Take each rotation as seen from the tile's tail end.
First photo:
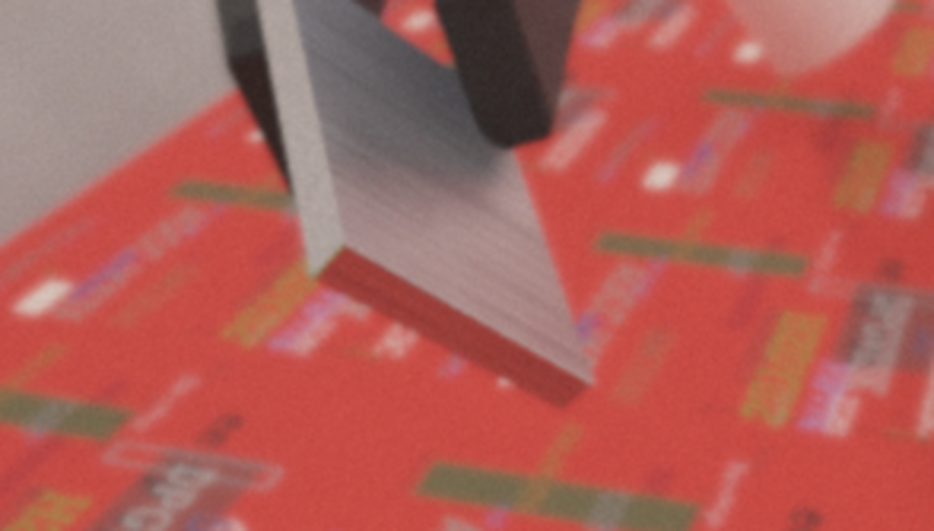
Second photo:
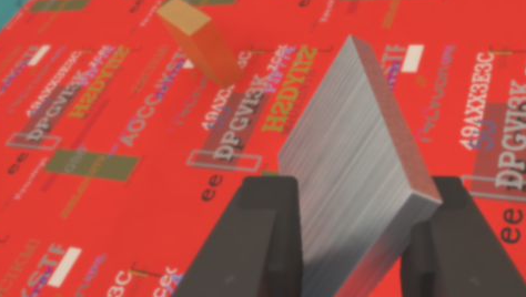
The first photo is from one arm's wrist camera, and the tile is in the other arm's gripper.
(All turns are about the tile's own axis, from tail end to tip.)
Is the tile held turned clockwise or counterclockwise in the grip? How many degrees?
clockwise, 31°
